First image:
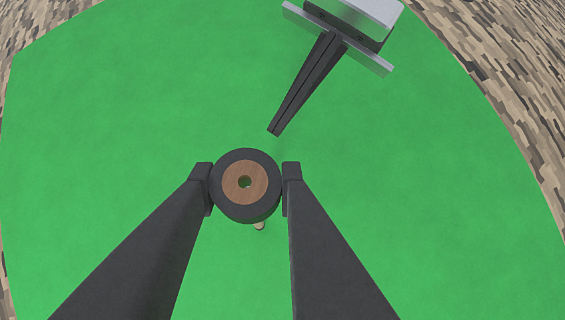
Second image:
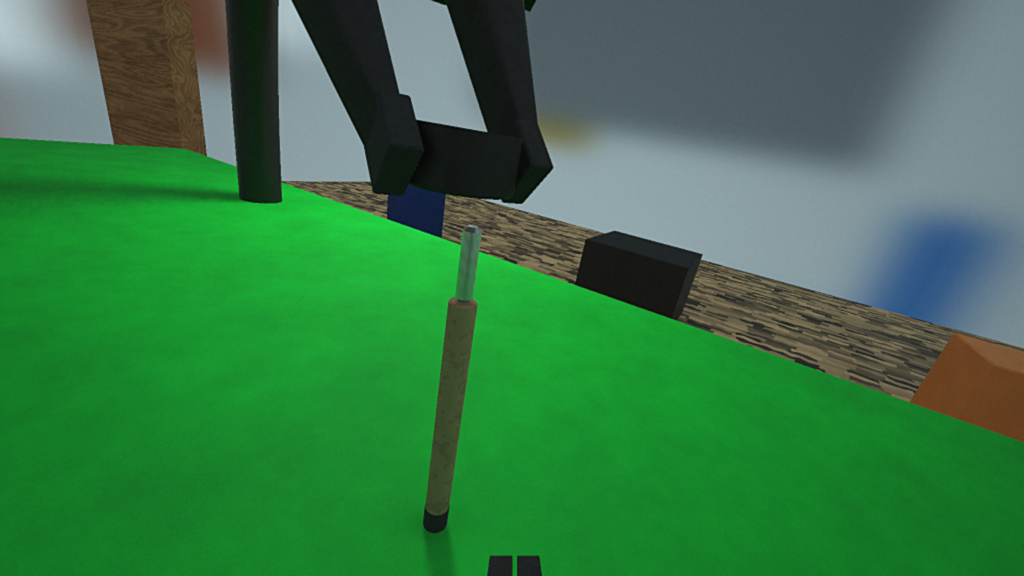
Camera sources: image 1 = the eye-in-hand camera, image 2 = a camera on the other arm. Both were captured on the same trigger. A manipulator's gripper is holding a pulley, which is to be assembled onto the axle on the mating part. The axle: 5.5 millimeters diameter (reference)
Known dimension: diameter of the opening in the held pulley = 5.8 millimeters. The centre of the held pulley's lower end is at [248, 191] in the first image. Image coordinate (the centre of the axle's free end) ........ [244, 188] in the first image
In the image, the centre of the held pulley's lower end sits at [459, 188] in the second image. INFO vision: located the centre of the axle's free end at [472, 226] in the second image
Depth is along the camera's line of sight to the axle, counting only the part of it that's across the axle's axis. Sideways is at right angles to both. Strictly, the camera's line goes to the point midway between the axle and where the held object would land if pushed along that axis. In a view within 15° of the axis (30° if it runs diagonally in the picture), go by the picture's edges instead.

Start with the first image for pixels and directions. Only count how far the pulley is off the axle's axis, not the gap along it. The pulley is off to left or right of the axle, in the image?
Right
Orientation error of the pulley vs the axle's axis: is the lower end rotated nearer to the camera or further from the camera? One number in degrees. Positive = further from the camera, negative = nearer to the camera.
0
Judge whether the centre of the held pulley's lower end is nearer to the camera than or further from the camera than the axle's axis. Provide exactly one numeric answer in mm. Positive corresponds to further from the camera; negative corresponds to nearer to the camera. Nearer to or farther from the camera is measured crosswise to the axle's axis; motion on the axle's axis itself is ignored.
-5.3
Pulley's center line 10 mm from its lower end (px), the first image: [246, 185]
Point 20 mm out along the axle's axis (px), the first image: [238, 175]
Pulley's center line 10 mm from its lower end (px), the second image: [463, 151]
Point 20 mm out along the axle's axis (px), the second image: [482, 153]
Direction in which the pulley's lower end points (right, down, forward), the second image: [-0.16, 0.92, 0.36]
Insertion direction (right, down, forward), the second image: [-0.16, 0.92, 0.36]
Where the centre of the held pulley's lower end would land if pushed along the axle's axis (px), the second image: [456, 222]
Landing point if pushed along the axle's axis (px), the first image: [250, 197]
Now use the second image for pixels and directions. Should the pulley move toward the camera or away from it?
toward
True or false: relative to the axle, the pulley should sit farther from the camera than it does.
False
